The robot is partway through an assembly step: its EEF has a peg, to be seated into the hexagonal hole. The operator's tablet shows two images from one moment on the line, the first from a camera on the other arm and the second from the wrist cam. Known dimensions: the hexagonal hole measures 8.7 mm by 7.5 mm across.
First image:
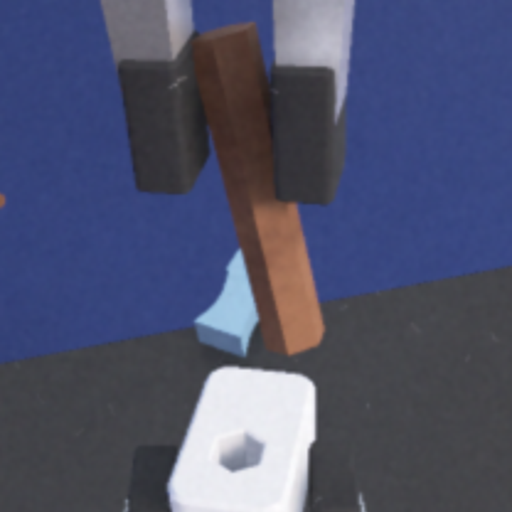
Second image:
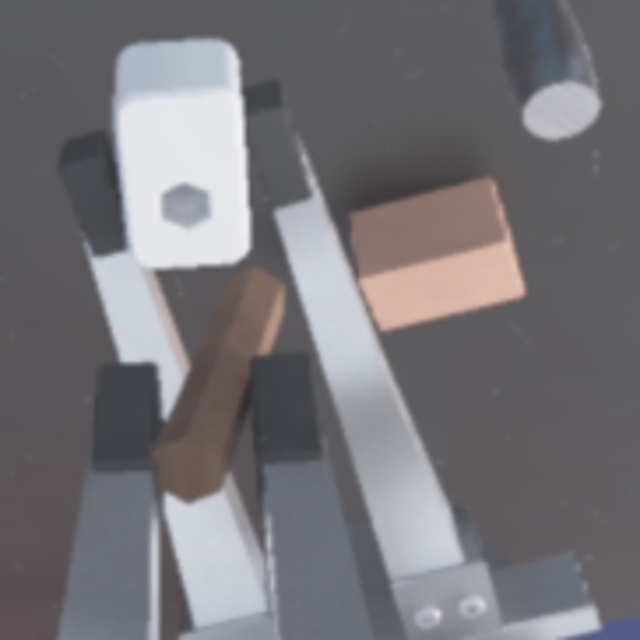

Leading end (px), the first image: (295,339)
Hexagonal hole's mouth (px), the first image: (237,450)
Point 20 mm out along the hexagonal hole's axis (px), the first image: (229,351)
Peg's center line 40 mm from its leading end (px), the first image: (223,41)
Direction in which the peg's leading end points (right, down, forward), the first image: [0.24, 0.87, 0.42]
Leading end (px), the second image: (255,295)
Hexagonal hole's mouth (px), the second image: (184,207)
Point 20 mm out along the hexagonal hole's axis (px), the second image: (186,288)
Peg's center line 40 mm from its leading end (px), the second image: (188,466)
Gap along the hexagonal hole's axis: 22.9 mm
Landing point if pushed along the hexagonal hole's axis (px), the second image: (247,200)
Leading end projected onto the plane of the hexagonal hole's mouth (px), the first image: (298,456)
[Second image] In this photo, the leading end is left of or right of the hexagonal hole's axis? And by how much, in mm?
Right, 9.3 mm
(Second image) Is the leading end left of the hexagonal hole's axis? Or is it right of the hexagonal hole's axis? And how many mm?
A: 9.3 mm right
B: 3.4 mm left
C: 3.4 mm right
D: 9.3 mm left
A
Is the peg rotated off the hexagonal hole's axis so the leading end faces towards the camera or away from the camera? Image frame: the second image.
Away
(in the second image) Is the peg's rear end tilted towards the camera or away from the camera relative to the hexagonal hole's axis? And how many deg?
Towards, 10.7°
